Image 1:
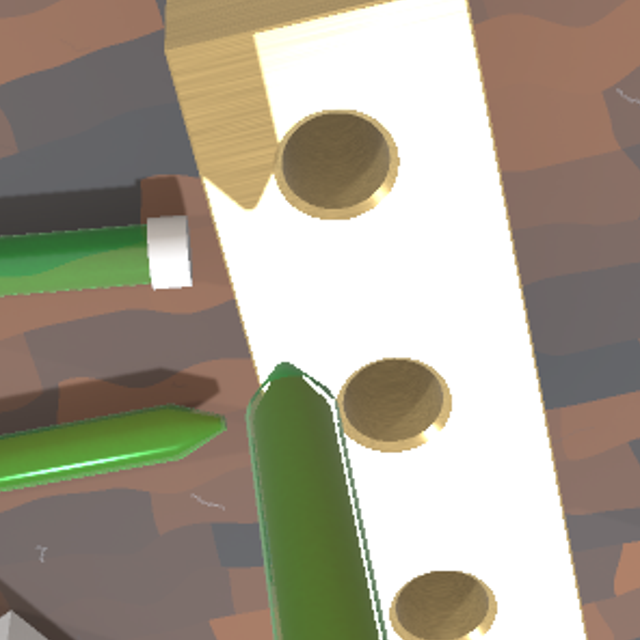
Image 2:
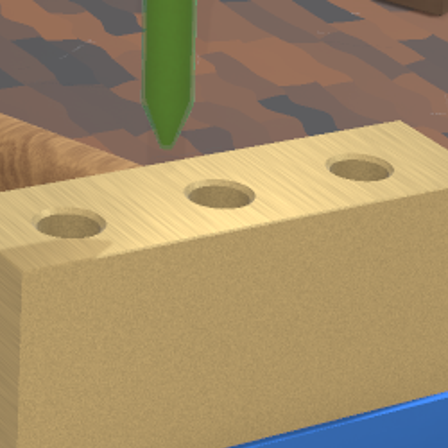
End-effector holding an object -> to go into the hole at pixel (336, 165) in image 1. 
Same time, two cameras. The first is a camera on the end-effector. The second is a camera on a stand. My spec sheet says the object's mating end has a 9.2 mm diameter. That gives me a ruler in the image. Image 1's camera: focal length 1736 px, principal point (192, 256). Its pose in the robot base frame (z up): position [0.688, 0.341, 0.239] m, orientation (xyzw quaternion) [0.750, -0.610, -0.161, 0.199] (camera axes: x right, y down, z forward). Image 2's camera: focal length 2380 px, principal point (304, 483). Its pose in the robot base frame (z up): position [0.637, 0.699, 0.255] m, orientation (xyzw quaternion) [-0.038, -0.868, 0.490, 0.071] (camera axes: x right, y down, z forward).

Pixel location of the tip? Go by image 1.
(284, 370)

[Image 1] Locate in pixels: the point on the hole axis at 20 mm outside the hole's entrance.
(351, 258)

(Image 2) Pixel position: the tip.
(166, 147)

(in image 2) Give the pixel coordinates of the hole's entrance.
(68, 222)

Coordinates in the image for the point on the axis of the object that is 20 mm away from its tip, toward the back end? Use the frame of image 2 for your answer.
(168, 37)

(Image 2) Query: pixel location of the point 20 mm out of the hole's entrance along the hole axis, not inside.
(73, 118)

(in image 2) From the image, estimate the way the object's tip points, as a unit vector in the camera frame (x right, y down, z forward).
[-0.05, 0.87, 0.48]

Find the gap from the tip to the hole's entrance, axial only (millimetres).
16.1 mm

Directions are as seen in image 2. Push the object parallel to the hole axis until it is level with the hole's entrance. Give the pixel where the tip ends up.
(161, 230)

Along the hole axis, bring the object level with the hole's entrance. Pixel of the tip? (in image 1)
(277, 290)

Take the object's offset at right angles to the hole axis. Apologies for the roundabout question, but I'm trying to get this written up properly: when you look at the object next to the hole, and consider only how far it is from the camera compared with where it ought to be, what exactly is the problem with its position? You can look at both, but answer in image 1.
It's too far from the camera

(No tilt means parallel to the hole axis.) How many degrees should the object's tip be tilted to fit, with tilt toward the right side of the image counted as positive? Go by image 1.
3°

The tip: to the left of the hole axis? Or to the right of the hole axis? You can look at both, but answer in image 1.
Left

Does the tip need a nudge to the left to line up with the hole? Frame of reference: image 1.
No

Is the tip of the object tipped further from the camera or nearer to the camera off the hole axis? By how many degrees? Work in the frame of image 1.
Further, 1 deg

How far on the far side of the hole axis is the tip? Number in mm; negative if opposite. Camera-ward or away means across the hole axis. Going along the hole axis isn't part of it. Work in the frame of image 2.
-1.1
